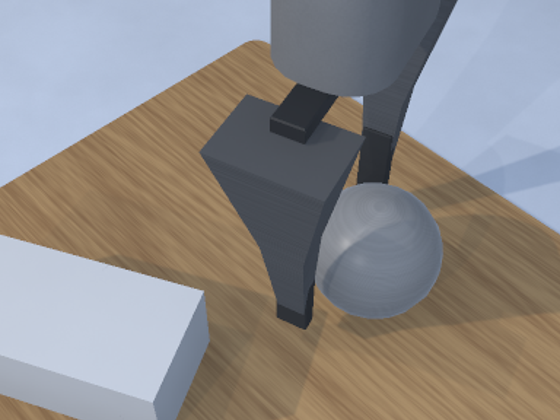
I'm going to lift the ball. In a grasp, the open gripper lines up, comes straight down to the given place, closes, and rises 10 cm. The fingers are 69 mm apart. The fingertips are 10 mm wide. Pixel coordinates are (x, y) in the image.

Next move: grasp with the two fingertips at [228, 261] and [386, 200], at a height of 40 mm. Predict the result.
A finger hits the ball on the way in.
